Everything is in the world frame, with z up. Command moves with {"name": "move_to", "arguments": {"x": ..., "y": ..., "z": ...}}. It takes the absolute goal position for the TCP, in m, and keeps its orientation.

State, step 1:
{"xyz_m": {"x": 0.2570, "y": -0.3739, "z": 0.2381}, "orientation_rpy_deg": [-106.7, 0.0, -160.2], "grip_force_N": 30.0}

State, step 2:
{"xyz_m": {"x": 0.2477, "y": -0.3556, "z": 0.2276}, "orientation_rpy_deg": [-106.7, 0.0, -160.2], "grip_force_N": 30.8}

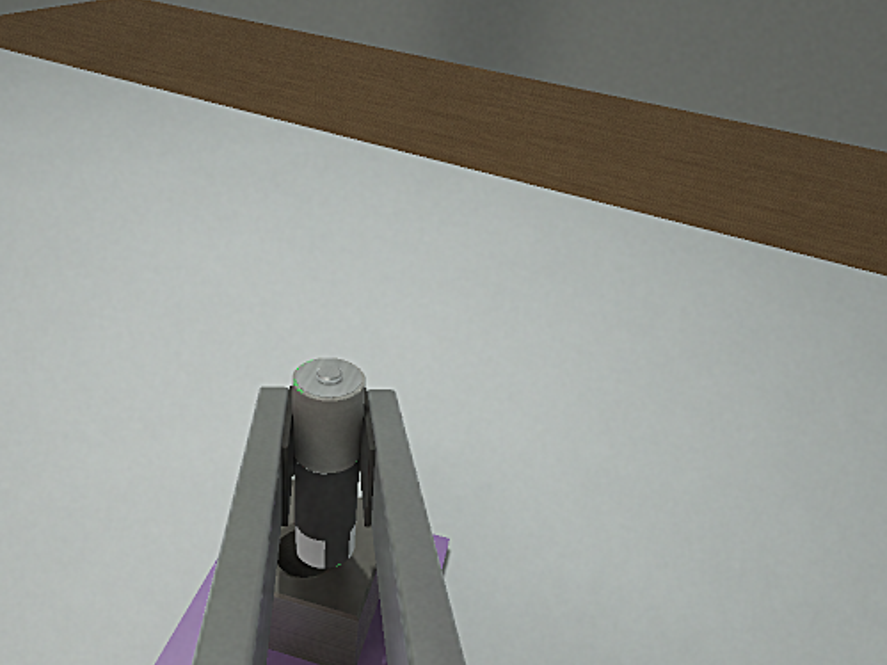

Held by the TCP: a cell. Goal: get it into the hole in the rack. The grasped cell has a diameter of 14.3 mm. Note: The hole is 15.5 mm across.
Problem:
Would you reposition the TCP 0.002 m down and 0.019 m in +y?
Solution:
{"name": "move_to", "arguments": {"x": 0.2477, "y": -0.3366, "z": 0.2256}}
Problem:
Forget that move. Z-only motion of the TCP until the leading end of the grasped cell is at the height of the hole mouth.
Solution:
{"name": "move_to", "arguments": {"x": 0.2477, "y": -0.3556, "z": 0.2210}}
